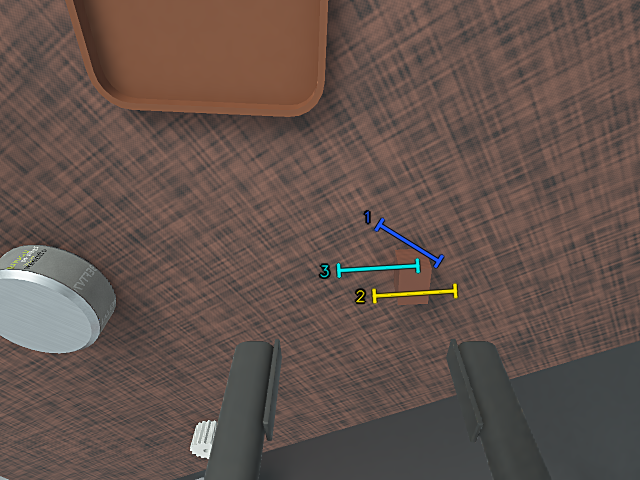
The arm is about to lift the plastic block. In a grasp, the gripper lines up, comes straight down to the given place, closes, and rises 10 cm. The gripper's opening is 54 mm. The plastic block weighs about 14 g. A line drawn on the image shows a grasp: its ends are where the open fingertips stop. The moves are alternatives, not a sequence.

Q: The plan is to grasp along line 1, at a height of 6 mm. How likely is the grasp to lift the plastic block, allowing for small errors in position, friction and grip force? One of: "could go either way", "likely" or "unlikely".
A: unlikely

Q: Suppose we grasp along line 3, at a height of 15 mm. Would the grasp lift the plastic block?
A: No
